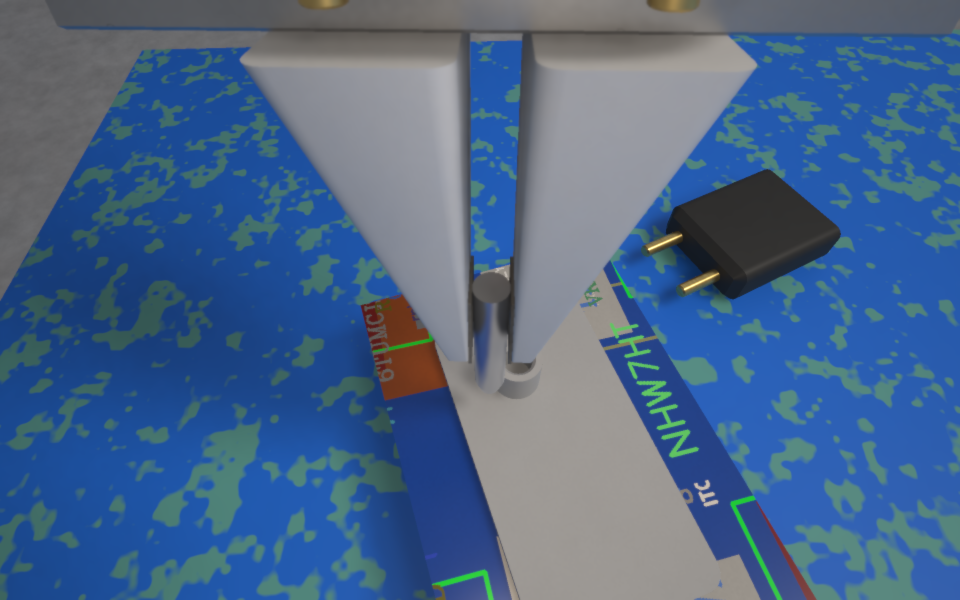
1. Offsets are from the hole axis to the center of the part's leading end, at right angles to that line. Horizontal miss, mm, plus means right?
-6.3 mm
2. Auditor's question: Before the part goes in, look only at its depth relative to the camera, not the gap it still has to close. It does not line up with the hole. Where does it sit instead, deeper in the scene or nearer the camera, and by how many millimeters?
Nearer the camera, 8.3 mm
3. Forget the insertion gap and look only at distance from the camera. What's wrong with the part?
Too close to the camera.
